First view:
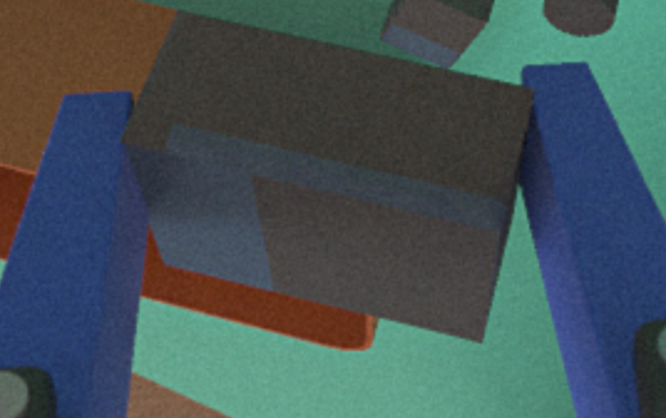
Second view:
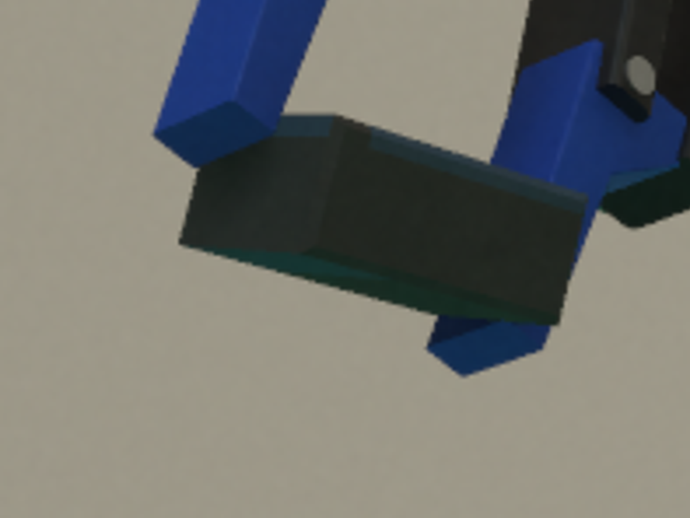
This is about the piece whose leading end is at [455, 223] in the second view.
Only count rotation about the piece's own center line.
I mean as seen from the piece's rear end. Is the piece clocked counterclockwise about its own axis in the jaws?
No
